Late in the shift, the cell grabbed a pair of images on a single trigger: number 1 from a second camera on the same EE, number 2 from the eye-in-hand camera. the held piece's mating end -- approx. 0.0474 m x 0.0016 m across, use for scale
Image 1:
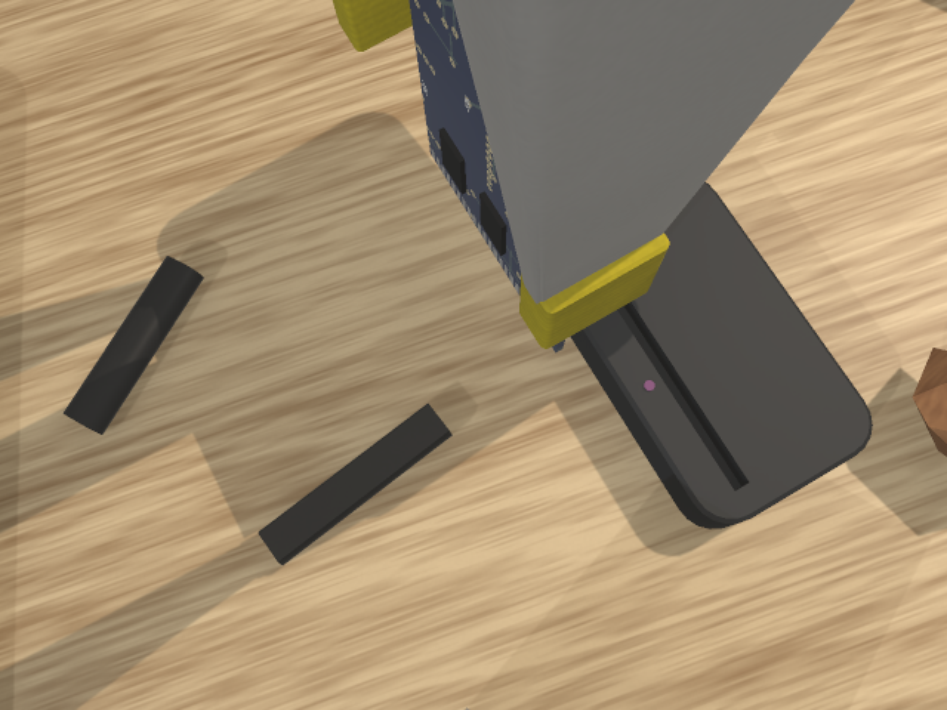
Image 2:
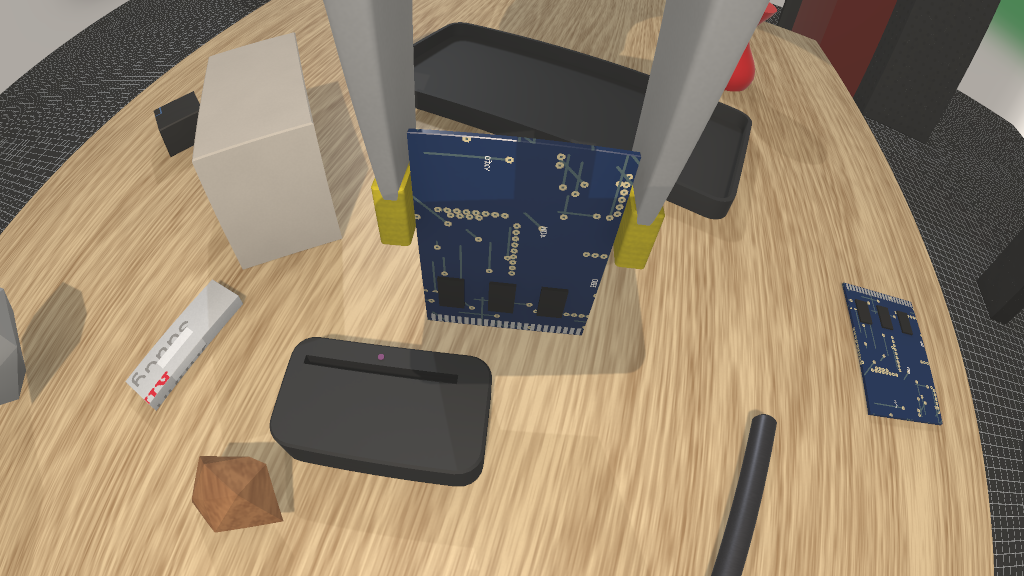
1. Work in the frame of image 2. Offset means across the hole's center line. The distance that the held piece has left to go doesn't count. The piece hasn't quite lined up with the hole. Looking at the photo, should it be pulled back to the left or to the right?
It should be pulled back to the left.

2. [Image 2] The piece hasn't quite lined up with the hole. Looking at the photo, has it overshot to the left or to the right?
It has overshot to the right.

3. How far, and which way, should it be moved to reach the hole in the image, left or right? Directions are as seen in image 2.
39.9 mm left

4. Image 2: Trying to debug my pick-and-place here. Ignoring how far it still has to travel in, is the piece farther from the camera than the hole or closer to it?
Farther
